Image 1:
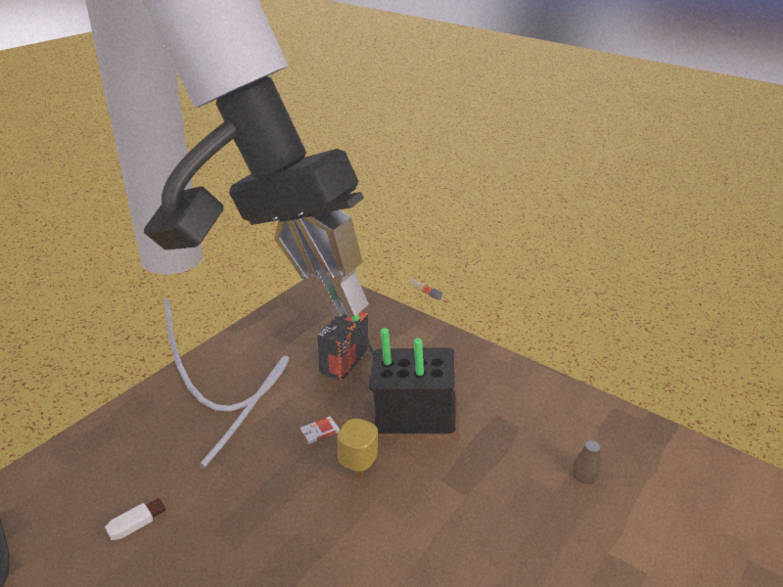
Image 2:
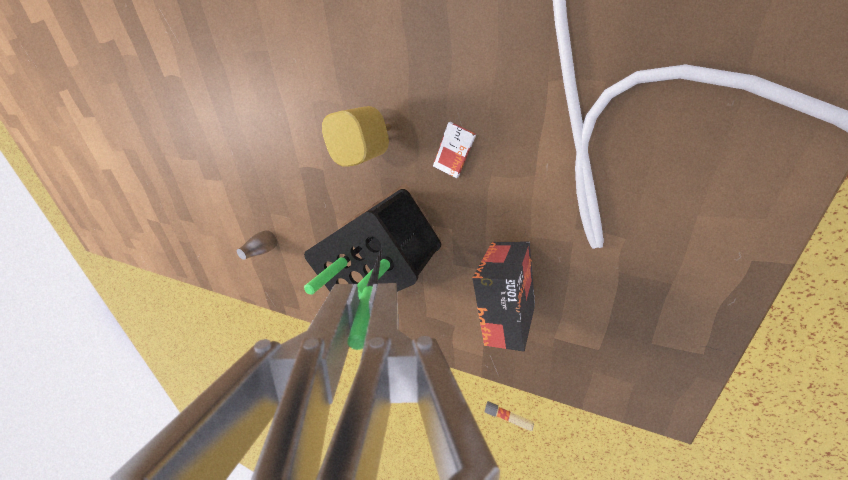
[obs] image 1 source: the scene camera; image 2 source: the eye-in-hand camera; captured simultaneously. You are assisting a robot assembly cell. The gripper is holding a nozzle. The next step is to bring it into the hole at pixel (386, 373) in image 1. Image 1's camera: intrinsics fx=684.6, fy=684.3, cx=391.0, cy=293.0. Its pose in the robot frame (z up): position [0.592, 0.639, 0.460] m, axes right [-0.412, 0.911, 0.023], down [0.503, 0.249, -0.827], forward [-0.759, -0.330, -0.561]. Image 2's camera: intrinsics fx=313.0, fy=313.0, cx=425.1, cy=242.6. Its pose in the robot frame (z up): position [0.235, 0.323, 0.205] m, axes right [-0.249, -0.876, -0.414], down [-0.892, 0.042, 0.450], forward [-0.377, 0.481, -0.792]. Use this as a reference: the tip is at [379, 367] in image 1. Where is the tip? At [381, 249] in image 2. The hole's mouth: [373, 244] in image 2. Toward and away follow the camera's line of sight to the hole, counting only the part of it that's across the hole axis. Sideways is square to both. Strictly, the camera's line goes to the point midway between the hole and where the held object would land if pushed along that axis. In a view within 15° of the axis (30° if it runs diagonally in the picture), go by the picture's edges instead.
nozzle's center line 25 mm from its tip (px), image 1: [368, 344]
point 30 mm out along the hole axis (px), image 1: [383, 347]
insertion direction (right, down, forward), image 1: [0.07, 0.83, 0.55]
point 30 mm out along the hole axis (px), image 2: [347, 266]
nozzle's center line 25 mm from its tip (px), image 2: [376, 267]
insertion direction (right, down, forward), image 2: [0.34, -0.41, 0.84]
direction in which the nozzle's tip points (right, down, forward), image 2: [-0.03, -0.38, 0.92]
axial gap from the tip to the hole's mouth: 3.5 mm
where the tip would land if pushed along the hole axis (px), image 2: [383, 247]
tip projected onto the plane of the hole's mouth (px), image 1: [380, 370]
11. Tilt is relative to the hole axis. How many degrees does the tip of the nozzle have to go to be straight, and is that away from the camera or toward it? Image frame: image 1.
12°, away from the camera
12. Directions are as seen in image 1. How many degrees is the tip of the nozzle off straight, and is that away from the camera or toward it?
12°, toward the camera
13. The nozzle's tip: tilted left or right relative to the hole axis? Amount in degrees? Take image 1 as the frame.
18° right
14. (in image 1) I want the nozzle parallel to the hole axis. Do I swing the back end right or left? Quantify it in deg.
18° right
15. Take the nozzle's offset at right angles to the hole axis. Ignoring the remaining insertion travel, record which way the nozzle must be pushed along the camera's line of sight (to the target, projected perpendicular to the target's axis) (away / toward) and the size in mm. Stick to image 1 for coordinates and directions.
Toward, 5.9 mm
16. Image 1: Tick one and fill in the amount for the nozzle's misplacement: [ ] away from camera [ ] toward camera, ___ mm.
Away from camera, 5.9 mm
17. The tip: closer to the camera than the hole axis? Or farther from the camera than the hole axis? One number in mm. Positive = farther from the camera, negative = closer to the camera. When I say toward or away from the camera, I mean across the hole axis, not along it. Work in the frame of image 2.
-5.0
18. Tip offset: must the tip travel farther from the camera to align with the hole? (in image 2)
yes
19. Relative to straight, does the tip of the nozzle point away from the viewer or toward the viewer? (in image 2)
away
